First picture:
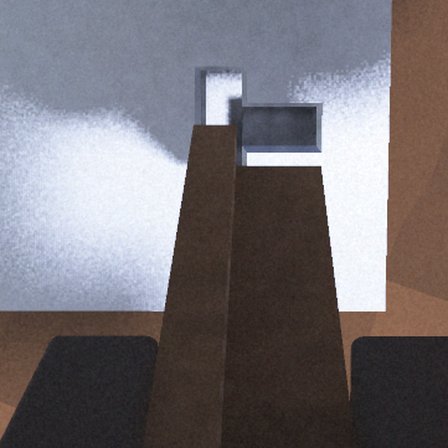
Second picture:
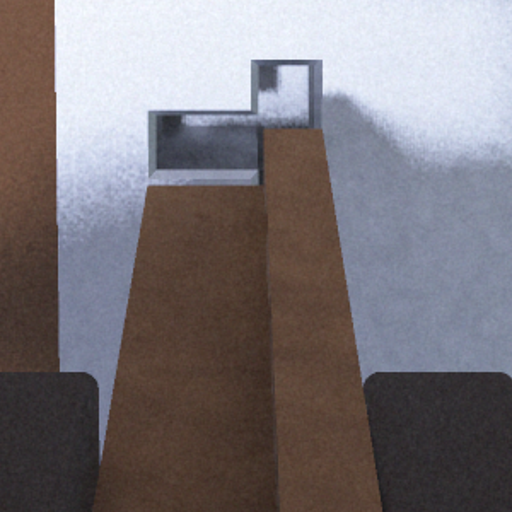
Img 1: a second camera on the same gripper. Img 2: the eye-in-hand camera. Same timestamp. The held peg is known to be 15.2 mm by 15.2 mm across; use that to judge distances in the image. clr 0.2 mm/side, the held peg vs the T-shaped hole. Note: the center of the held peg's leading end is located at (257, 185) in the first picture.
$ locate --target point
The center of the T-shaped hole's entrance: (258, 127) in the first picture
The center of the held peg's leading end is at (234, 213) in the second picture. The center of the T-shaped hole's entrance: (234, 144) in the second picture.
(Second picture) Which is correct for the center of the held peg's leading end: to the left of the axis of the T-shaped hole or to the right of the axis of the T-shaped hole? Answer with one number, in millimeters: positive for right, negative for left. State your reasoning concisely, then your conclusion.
Leading end at (234, 213), T-shaped hole at (234, 144)
Gap along the axis ≈ 22.1 mm
Pushed straight in, it lands at (235, 144)
Its miss has a component of 0.7 px right
Scale that way ≈ 10.1 px/mm
Offset = 0.7 / 10.1 = 0.1 mm
So: 0.1

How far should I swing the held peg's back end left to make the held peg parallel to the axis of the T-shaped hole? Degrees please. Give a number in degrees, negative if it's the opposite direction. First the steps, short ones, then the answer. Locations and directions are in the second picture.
Leading end at (234, 213)
50 mm back along its center line: (231, 462)
If it were straight, that would be at (231, 462)
The difference has a component of 0.0 px left
At about 16.25 px/mm, that's 0.0 / 16.25 = 0.0 mm
Its back end leans asin(0.0 / 50) = 0° that way
So: 0
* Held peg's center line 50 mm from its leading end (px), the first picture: (255, 395)
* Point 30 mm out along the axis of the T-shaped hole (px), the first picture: (257, 210)
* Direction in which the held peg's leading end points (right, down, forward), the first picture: [0.00, -0.20, 0.98]
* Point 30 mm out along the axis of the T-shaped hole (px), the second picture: (233, 242)
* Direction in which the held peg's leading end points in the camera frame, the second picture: [0.00, -0.13, 0.99]
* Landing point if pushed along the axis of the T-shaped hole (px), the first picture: (258, 127)
